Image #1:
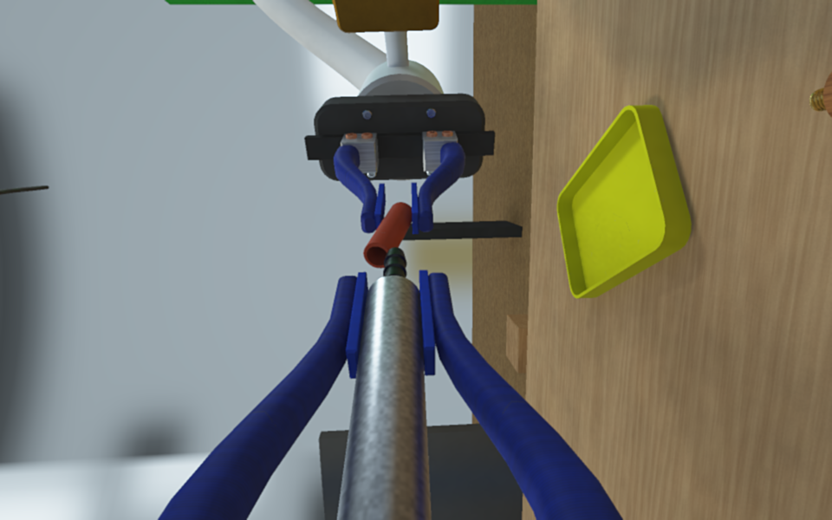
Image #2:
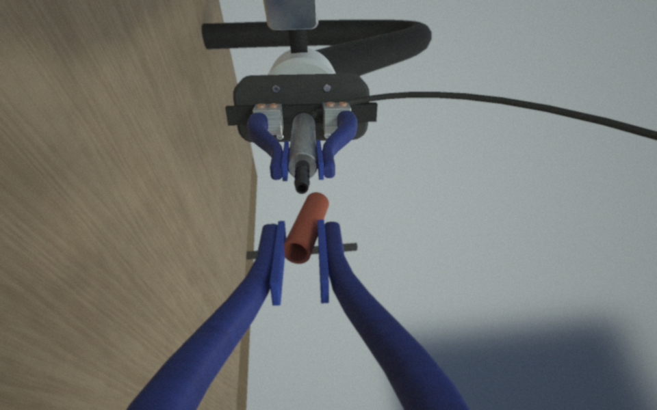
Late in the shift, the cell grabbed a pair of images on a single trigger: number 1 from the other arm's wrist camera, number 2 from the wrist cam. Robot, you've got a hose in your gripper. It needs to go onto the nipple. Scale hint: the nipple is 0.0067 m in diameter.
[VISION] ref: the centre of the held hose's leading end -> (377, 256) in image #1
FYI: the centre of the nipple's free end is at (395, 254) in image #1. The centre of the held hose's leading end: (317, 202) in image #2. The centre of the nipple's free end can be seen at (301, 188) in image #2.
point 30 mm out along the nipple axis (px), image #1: (397, 212)
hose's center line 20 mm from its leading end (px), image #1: (393, 227)
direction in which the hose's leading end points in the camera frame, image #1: [-0.22, 0.51, -0.83]
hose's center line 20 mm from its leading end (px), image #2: (305, 230)
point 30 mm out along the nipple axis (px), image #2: (300, 230)
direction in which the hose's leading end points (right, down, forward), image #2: [0.18, -0.50, 0.85]
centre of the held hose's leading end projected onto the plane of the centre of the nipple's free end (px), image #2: (317, 195)
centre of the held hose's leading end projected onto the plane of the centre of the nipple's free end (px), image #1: (376, 265)
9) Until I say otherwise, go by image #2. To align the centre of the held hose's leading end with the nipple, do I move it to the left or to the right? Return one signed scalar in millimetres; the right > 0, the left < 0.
-6.2
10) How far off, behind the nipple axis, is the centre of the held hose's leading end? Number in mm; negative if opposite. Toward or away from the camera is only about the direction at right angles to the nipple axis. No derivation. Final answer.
3.4
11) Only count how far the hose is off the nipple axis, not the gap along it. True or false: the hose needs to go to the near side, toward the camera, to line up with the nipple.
True
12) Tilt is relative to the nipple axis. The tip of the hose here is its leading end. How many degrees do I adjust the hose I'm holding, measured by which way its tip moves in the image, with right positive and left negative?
-14°
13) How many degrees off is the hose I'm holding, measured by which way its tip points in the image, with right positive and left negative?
14°
